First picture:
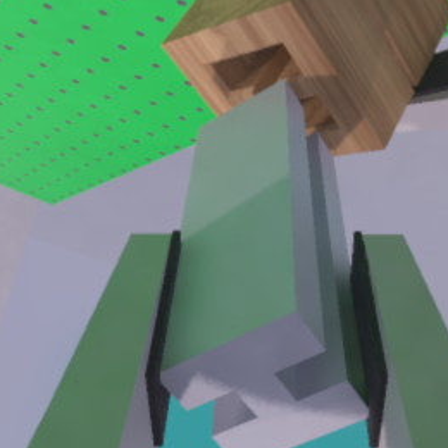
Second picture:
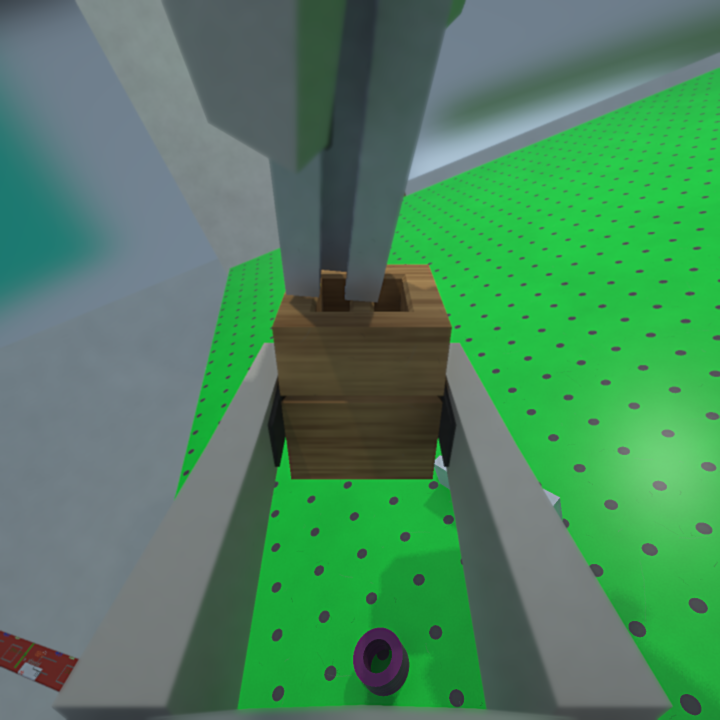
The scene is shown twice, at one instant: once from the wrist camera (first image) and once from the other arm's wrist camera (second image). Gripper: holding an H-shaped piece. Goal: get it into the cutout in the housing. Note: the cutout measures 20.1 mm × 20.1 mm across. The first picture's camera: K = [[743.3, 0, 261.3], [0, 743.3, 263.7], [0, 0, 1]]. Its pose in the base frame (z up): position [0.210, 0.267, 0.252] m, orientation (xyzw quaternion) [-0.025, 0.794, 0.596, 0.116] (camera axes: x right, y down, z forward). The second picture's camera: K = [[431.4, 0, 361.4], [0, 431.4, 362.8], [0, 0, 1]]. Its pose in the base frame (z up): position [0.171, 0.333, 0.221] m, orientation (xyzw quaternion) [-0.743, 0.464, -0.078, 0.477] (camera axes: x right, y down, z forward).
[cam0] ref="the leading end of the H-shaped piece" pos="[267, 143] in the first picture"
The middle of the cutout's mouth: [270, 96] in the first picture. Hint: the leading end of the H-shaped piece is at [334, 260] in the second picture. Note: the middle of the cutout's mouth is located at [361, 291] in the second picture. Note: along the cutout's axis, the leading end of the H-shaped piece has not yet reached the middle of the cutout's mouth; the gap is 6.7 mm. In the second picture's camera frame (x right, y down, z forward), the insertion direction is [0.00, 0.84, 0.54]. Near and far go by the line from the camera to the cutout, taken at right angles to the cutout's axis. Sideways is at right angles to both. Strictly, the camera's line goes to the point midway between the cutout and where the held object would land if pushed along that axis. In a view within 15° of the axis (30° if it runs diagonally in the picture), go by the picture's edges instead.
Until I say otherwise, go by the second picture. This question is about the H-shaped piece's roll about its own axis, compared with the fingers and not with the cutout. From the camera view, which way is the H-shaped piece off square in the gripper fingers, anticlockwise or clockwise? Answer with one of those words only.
anticlockwise
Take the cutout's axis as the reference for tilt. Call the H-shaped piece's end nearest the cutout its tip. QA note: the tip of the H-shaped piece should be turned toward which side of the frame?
Right
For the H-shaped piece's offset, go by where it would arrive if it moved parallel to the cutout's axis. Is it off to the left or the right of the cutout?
left
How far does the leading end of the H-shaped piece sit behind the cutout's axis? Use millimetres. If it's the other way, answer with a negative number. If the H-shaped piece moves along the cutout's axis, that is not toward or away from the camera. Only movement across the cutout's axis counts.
2
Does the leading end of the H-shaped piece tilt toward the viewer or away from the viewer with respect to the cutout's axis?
Away
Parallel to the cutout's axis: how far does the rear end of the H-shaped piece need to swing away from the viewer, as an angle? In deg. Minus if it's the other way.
35
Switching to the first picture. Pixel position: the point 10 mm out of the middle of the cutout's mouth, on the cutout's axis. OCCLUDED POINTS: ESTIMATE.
[248, 131]
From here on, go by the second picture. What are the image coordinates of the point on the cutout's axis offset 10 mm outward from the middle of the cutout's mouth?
[361, 248]
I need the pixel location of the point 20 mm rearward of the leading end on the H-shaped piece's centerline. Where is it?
[339, 194]
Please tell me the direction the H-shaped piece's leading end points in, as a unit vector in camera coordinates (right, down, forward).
[-0.10, 0.39, 0.92]
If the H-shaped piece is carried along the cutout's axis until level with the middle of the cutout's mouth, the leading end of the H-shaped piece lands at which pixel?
[335, 288]
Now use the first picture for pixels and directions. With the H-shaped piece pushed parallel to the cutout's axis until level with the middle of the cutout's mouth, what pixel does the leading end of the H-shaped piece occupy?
[281, 120]
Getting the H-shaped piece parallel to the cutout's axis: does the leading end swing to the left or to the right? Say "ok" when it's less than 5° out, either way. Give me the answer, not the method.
Right
